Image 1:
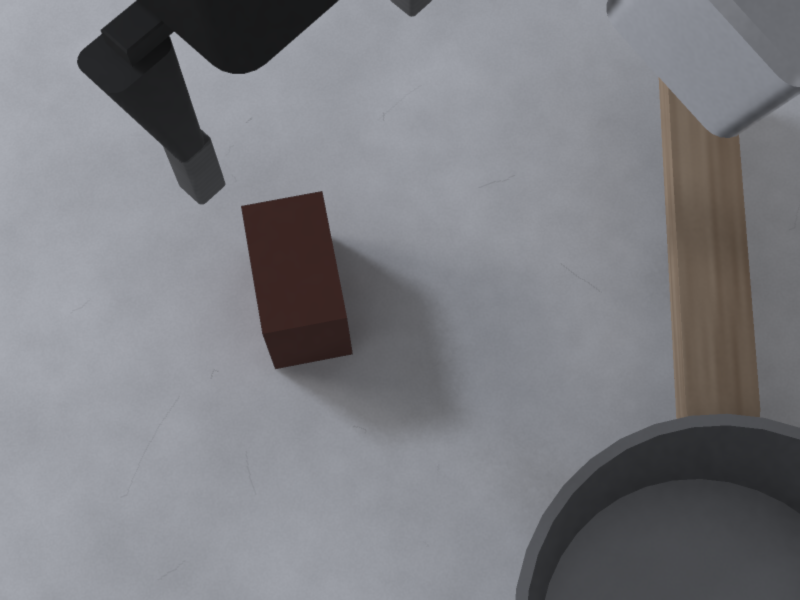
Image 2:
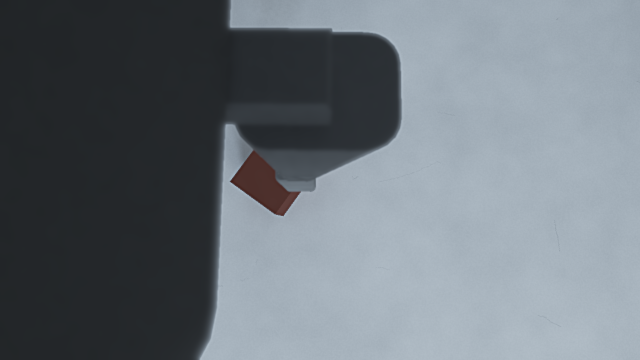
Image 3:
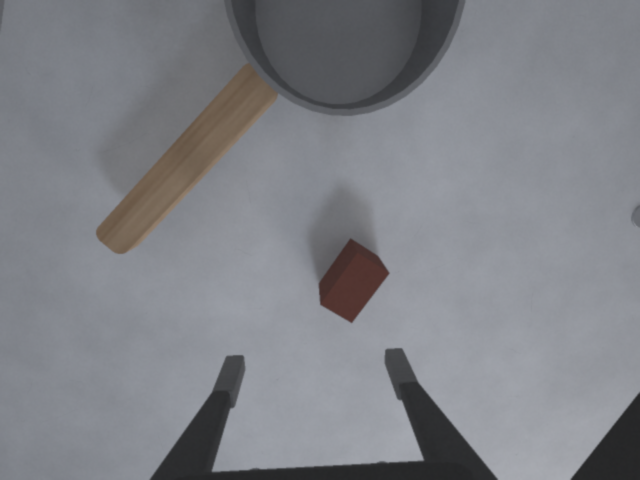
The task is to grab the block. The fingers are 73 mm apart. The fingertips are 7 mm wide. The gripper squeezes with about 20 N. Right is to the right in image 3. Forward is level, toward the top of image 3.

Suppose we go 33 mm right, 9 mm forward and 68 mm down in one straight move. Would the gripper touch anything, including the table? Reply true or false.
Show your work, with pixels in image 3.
Path of the gripper's tip: (315, 359) to (359, 288)
Height above the table: 89 mm to 21 mm
Nothing is in the way.
Answer: false
